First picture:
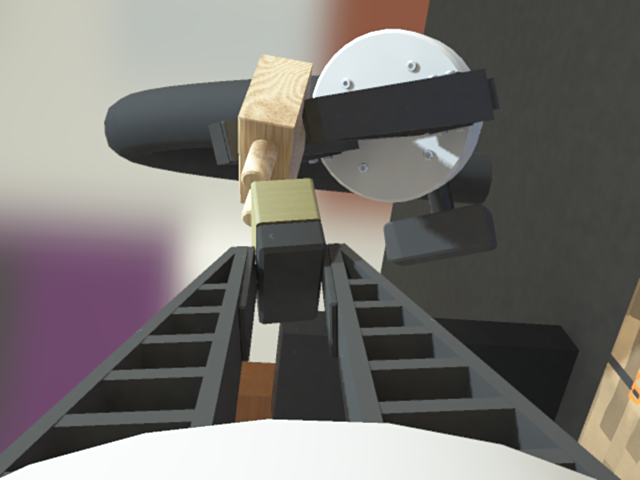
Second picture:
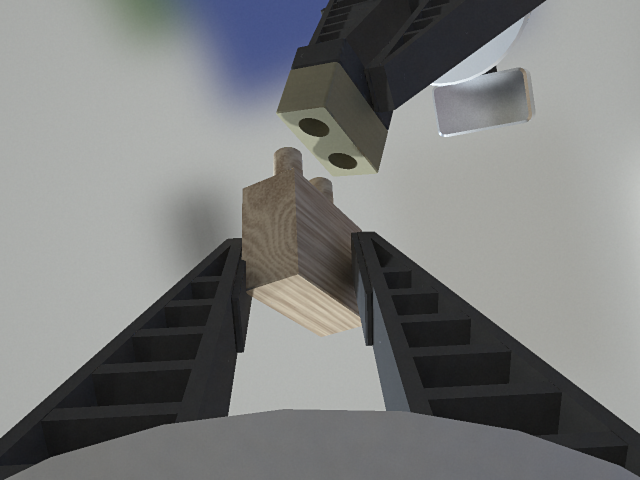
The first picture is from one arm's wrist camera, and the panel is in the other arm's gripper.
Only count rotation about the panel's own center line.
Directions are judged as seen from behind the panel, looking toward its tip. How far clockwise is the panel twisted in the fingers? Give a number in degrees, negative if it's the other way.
-30
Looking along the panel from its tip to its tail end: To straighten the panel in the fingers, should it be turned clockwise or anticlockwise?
anticlockwise
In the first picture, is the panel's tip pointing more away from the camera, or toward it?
toward
